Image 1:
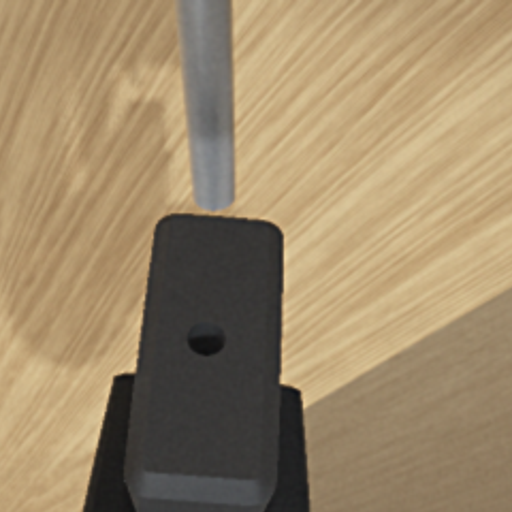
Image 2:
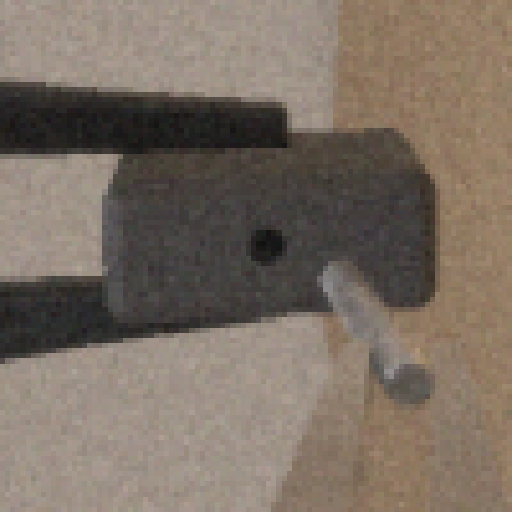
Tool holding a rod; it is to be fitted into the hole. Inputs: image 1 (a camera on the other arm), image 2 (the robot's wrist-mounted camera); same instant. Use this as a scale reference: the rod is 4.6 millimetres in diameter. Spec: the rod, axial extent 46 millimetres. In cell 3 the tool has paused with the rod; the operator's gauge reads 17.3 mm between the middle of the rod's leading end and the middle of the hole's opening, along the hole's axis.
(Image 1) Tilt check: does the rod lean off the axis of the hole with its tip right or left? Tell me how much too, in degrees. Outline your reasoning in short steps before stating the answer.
Tip at (214, 199)
20 mm back along its center line: (206, 43)
If it were straight, that would be at (223, 51)
The difference has a component of 18.5 px left
At about 12.11 px/mm, that's 18.5 / 12.11 = 1.5 mm
Its rear end leans asin(1.5 / 20) = 4° that way, so its tip points right
Answer: right, 4°
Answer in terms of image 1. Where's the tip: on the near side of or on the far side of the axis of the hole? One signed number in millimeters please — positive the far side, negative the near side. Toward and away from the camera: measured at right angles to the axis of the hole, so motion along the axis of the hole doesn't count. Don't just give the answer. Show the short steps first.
Image 1: tip at (214, 199), hole at (206, 338)
Image 2: tip at (340, 279), hole at (266, 246)
Let g be the gap along the axis, d the offset away from image 1's camera, and s the offset to the right in image 1
s ≈ -0.1 mm
In image 1 it looks 15.3 mm out along the axis: 0.48 g + 0.88 d = 15.3
In image 2 it looks 8.1 mm across the axis (right is positive): 1.0 d - 0.05 s = 8.1
Solving: g = 17.0 mm, d = 8.1 mm
Answer: +8.1
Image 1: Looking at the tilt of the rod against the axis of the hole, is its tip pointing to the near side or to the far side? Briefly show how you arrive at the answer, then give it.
Tip at (214, 199)
20 mm back along its center line: (206, 43)
If it were straight, that would be at (223, 51)
The difference has a component of 8.3 px to the far side
At about 6.37 px/mm, that's 8.3 / 6.37 = 1.3 mm
Its rear end leans asin(1.3 / 20) = 4° that way, so its tip points to the near side
Answer: near side
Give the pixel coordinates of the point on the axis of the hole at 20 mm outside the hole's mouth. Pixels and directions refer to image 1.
(212, 242)
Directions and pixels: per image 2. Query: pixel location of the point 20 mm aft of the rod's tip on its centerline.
(366, 316)
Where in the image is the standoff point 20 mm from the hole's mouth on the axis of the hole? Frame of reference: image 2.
(270, 291)
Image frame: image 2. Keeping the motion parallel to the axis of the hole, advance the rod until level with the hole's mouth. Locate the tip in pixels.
(330, 241)
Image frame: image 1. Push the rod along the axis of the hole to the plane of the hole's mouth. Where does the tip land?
(209, 285)
